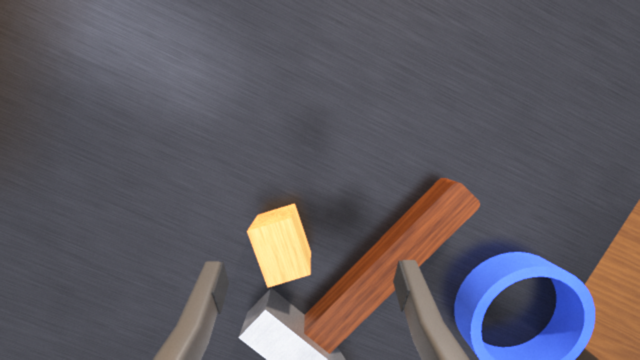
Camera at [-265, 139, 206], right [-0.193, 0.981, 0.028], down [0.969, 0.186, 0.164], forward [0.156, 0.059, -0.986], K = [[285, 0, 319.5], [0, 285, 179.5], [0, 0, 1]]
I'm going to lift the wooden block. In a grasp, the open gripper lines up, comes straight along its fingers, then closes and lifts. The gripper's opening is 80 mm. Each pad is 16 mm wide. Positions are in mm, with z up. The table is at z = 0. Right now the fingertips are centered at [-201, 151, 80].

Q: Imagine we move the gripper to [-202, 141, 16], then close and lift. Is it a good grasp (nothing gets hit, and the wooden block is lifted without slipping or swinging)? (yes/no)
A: yes

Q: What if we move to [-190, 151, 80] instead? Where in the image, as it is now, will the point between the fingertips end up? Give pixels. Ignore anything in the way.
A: [307, 292]

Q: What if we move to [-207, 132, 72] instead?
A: [277, 246]

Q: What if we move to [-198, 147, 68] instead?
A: [302, 264]

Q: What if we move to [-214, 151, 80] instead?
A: [317, 245]
